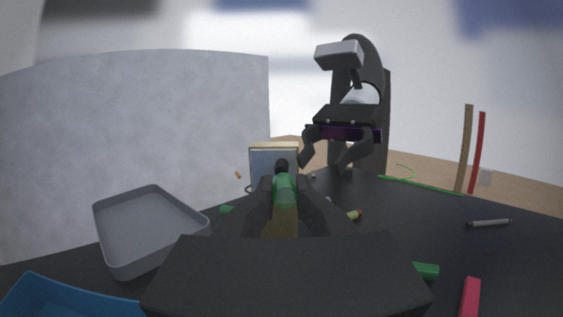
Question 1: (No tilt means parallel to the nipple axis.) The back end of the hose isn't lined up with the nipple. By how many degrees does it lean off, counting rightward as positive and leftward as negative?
+6°

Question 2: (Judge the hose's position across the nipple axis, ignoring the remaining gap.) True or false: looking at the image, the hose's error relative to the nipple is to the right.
True

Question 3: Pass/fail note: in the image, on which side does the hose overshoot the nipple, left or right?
Right

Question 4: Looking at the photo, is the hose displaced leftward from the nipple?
No
